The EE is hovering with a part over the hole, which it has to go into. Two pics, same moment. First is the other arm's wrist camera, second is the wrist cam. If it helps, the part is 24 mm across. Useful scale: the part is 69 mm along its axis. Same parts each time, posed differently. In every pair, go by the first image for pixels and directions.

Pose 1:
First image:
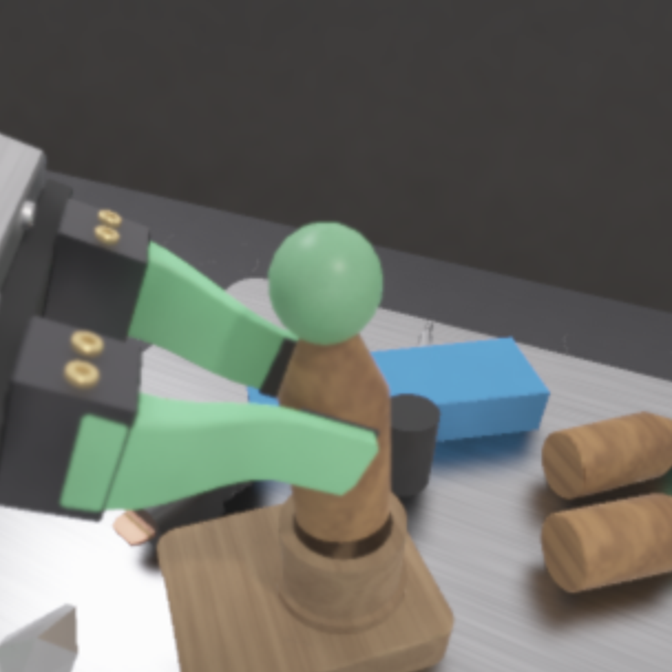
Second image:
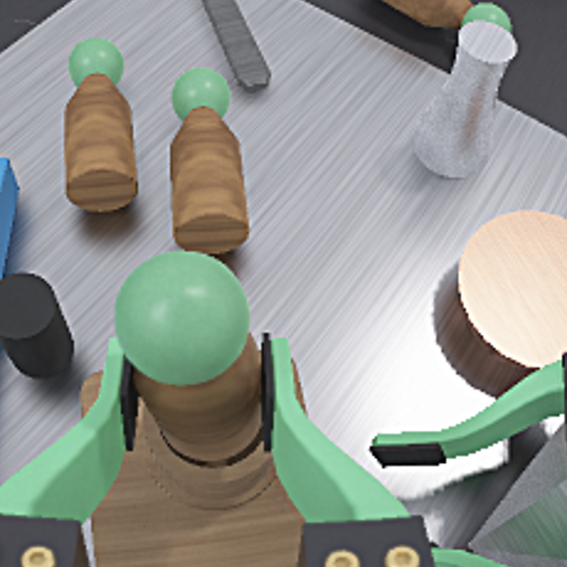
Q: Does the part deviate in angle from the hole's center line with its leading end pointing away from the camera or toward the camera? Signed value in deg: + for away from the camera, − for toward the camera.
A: -3

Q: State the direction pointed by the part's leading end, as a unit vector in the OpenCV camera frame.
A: [0.09, 0.73, 0.67]

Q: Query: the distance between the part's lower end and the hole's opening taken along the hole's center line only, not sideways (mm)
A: 3.8 mm

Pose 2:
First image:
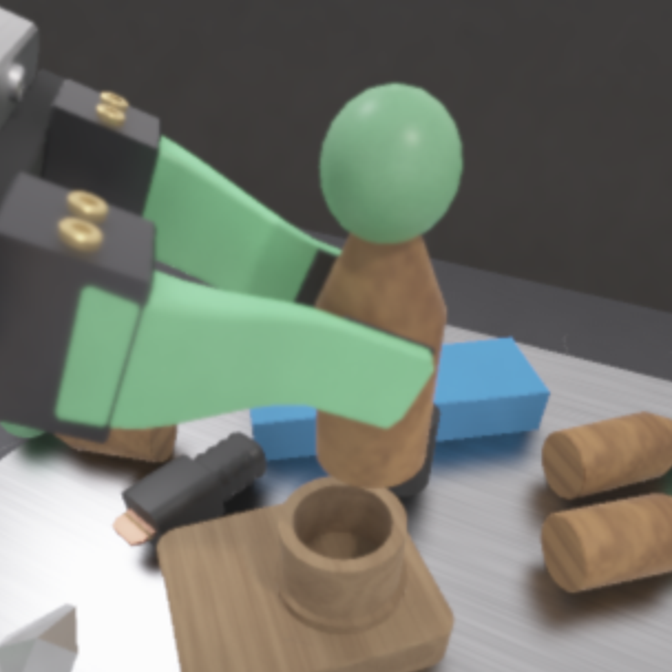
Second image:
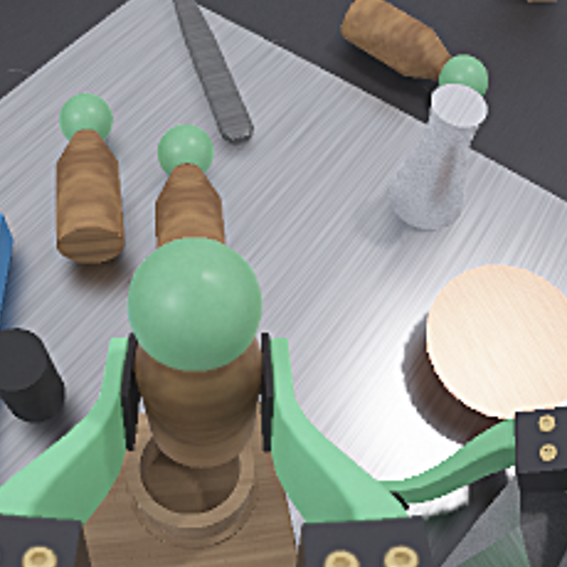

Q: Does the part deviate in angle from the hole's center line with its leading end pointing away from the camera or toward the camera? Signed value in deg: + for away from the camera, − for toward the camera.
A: 0

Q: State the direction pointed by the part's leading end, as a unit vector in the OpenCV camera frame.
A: [0.02, 0.70, 0.72]

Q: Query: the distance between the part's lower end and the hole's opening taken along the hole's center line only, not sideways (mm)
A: 25.8 mm

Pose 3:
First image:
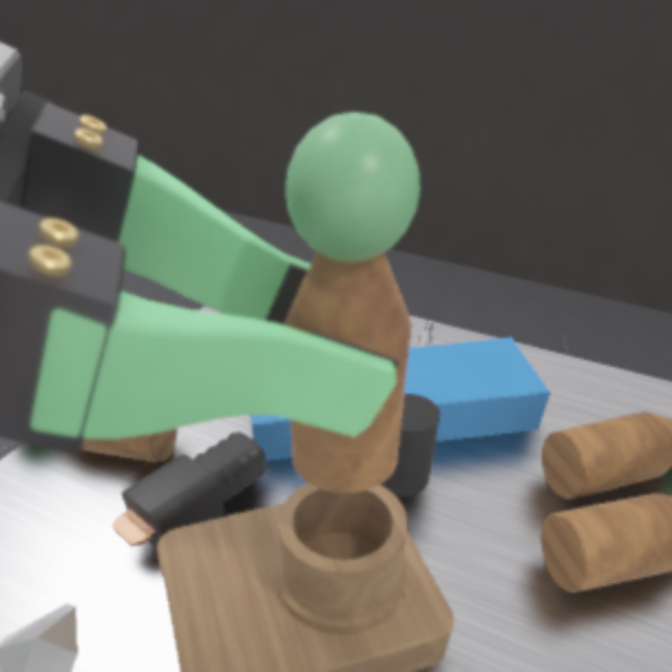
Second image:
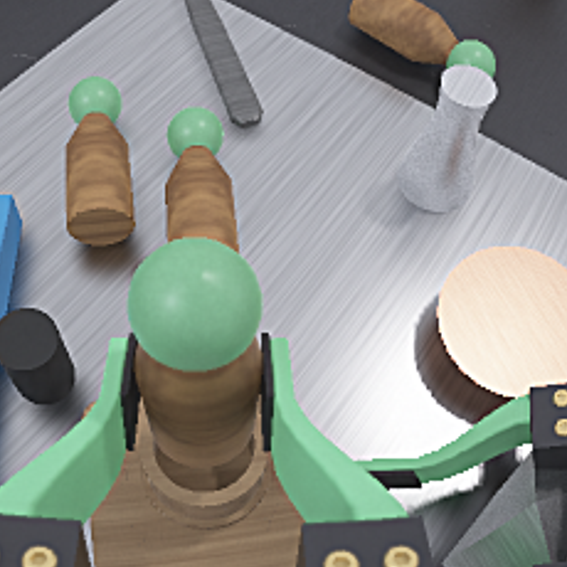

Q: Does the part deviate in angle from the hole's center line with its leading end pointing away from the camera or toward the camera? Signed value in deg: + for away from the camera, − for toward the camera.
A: 0

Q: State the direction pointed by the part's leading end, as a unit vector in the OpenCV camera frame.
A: [0.02, 0.70, 0.72]

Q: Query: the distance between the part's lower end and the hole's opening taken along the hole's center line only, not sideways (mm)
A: 21.7 mm

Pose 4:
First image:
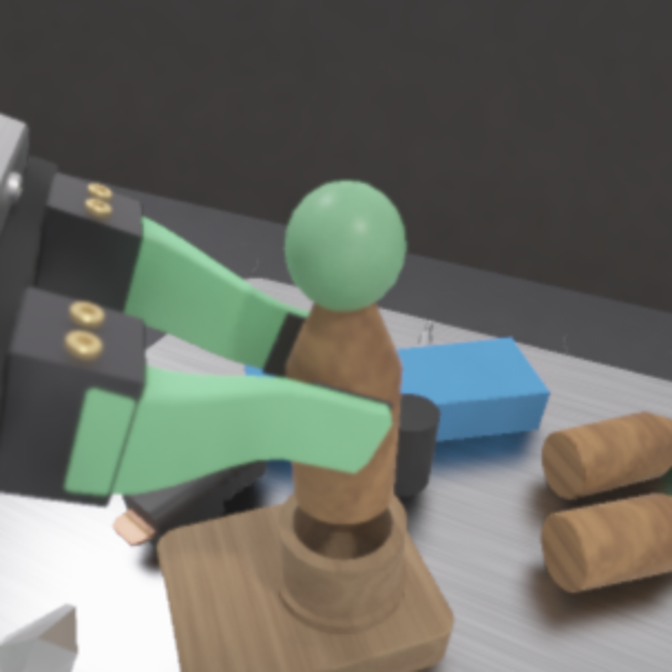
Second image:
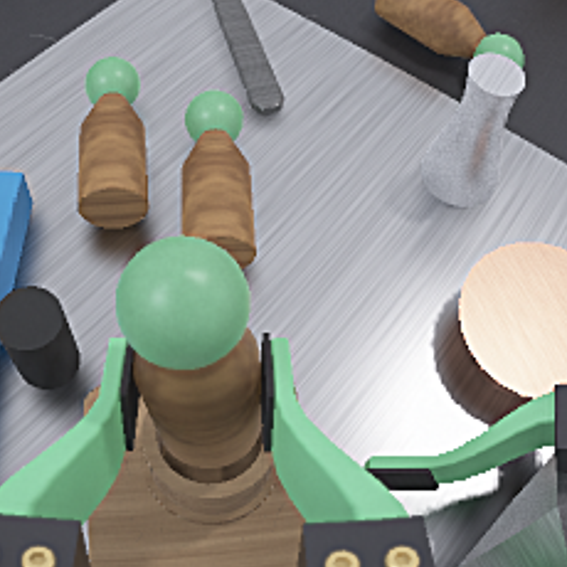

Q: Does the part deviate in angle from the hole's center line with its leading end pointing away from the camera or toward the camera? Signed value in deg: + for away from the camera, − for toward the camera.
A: -3

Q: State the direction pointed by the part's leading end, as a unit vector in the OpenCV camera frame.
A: [0.03, 0.74, 0.67]

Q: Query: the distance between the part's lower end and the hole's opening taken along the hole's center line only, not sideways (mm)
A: 10.8 mm
